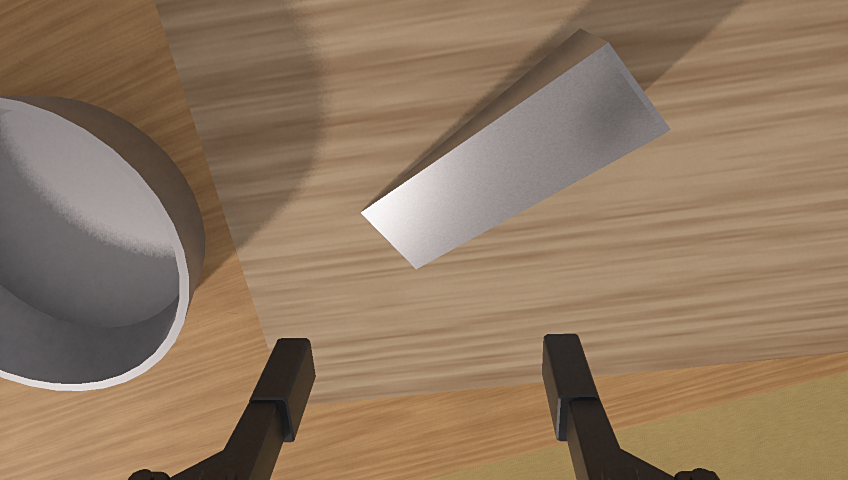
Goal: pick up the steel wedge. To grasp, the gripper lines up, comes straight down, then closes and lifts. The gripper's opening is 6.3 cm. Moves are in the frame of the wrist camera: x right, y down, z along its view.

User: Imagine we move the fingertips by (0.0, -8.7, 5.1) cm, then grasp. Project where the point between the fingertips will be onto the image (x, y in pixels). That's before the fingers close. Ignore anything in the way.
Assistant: (425, 87)

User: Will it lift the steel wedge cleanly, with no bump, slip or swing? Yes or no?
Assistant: No

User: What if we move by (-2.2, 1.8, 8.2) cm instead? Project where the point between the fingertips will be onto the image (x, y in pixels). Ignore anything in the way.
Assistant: (372, 360)

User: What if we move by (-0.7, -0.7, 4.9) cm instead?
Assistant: (406, 308)

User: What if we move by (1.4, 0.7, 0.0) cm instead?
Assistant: (478, 382)

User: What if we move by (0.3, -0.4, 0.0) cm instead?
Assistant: (438, 340)

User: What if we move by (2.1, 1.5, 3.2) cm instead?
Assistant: (490, 384)

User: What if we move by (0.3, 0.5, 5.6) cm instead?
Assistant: (432, 340)

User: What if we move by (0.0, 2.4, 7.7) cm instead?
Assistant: (425, 377)

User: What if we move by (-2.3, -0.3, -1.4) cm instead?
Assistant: (335, 356)
